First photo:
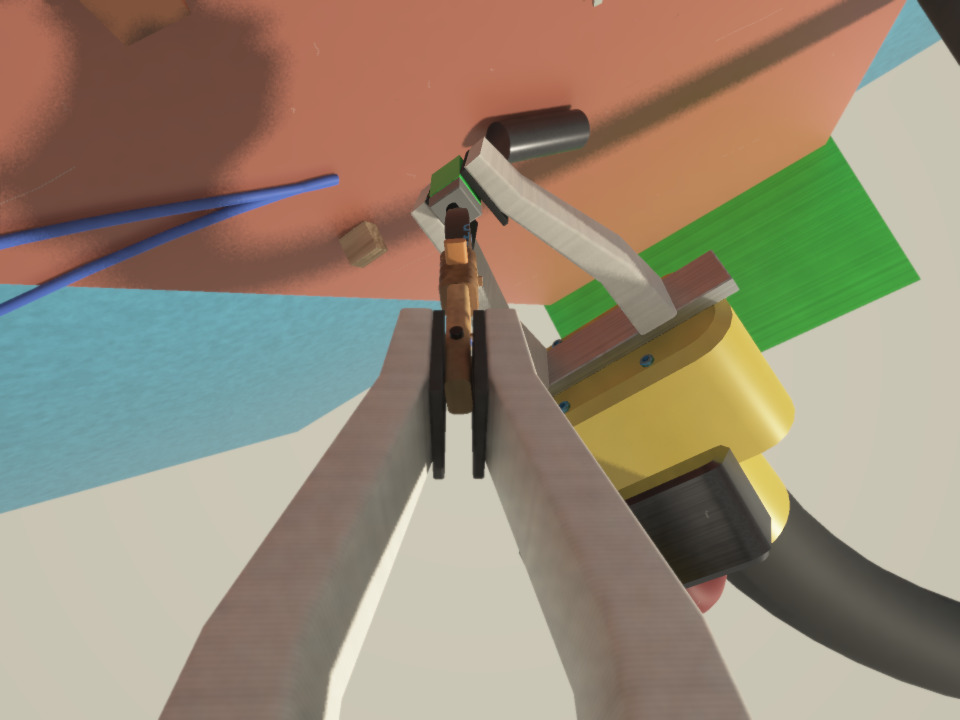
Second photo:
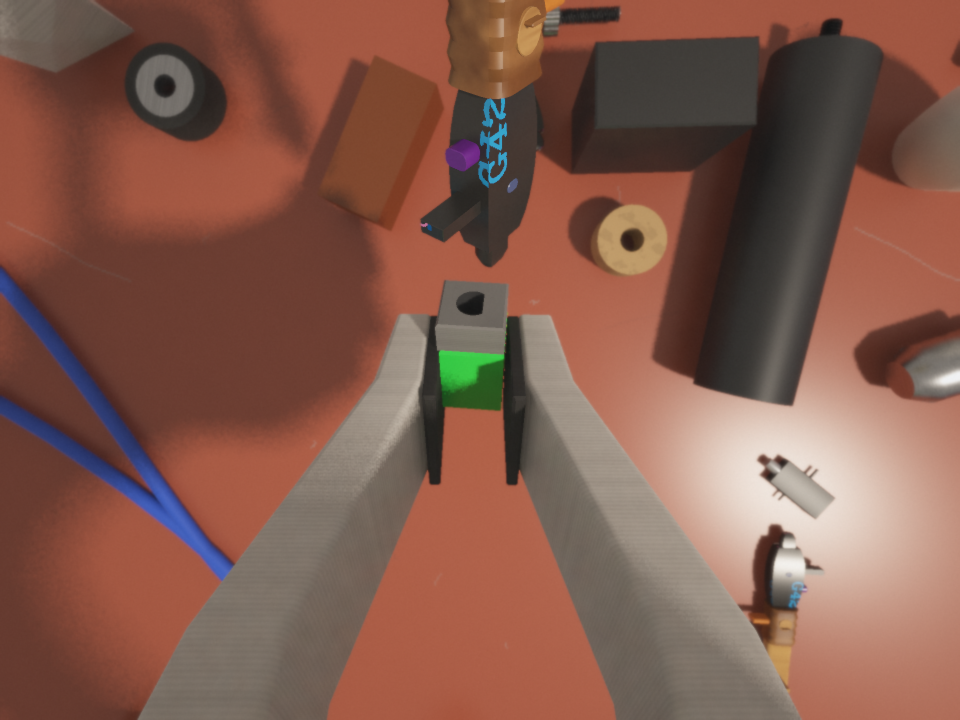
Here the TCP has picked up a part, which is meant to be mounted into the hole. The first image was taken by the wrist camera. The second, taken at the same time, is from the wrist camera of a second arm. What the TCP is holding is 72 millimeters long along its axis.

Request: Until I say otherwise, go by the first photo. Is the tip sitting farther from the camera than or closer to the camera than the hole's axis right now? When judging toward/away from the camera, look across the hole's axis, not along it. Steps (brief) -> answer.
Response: The first photo: tip at (459, 213), hole at (455, 211)
The second photo: tip at (491, 260), hole at (473, 303)
Let g be the gap along the axis, d the offset away from the first photo's camera, and s the offset to the right in the first photo
s ≈ 1.1 mm
In the first photo it looks 0.5 mm out along the axis: 0.45 g + 0.89 d - 0.01 s = 0.5
In the second photo it looks 6.7 mm out along the axis: 0.71 g - 0.51 d - 0.48 s = 6.7
Solving: g = 7.8 mm, d = -3.4 mm
Final answer: Closer

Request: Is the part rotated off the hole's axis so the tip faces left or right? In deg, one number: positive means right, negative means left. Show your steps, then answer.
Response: Tip at (459, 213)
50 mm back along its center line: (458, 323)
If it were straight, that would be at (458, 323)
The difference has a component of 0.0 px left
At about 4.7 px/mm, that's 0.0 / 4.7 = 0.0 mm
Its rear end leans asin(0.0 / 50) = 0° that way
Final answer: 0

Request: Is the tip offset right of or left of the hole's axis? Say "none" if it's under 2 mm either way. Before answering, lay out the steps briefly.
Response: Tip at (459, 213), hole at (455, 211)
Gap along the axis ≈ 7.7 mm
Pushed straight in, it lands at (459, 200)
Its miss has a component of 3.6 px right
Scale that way ≈ 3.4 px/mm
Offset = 3.6 / 3.4 = 1.1 mm
Final answer: none

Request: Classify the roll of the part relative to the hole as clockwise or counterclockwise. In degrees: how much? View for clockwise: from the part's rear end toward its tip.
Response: Clockwise, 31°

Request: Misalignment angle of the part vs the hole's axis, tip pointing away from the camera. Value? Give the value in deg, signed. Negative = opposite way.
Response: 0
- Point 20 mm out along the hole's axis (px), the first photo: (455, 246)
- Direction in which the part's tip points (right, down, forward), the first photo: [-0.03, -0.67, 0.74]
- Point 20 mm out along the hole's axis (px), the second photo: (471, 199)
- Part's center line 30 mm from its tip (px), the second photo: (495, 56)
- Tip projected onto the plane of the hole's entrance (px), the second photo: (491, 295)
